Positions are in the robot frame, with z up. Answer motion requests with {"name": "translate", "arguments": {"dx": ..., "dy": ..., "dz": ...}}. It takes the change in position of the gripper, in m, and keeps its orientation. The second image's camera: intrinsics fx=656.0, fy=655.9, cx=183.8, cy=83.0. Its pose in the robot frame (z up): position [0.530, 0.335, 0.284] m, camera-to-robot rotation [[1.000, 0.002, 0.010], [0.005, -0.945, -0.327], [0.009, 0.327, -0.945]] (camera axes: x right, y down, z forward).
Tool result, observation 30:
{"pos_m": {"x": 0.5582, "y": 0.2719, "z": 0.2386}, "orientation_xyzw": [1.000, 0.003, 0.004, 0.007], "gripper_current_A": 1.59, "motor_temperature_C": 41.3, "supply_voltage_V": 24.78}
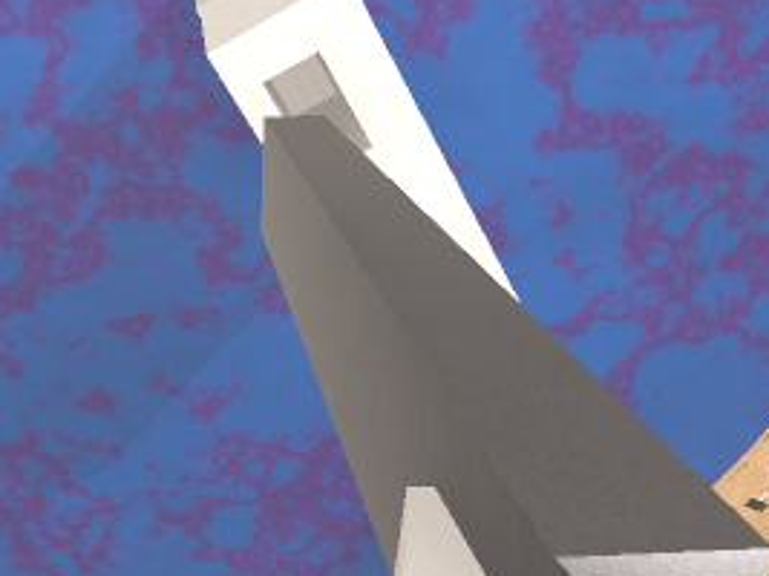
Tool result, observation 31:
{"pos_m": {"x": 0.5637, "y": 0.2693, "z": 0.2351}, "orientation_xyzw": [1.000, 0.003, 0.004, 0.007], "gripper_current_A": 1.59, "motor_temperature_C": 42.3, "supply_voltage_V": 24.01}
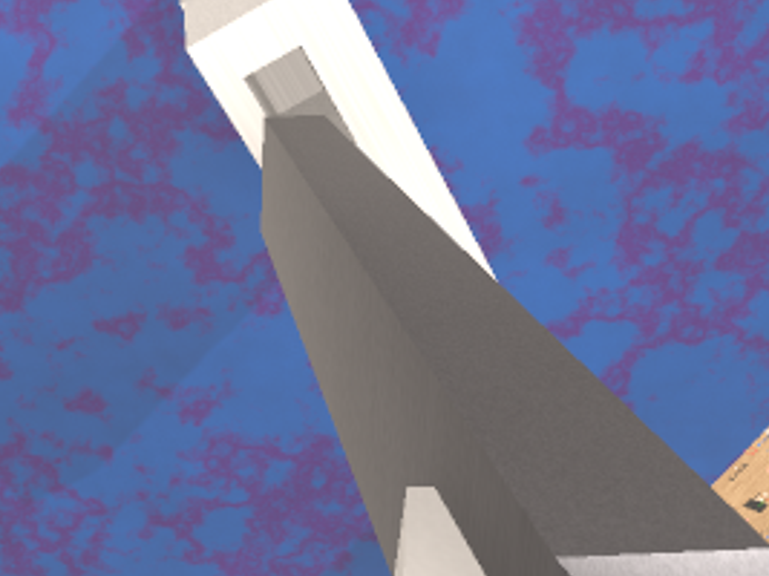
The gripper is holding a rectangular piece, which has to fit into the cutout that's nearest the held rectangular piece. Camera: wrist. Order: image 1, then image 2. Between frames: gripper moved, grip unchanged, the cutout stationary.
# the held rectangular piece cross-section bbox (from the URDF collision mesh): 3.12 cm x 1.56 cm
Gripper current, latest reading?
1.59 A
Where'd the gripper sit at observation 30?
{"x": 0.5582, "y": 0.2719, "z": 0.2386}
